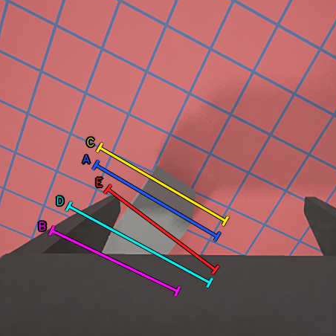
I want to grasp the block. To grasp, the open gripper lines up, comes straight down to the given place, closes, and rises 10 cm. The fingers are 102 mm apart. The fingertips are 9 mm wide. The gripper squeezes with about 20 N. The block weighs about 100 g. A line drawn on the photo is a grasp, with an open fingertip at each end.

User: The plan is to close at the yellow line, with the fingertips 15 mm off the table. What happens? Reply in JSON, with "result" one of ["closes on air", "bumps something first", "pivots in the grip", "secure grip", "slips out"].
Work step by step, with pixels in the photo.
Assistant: Open fingertips: (99, 147) and (225, 220)
Way in: clear.
The fingers overlap it by 34 mm from their tips.
Width at the pads: 35 mm
Once gripped, the pads press on it head-on.
Weight: about 100 g
Center of mass: (146, 227), 32 mm horizontally from the middle of where it's gripped
The pads can hold that.
Answer: {"result": "secure grip"}
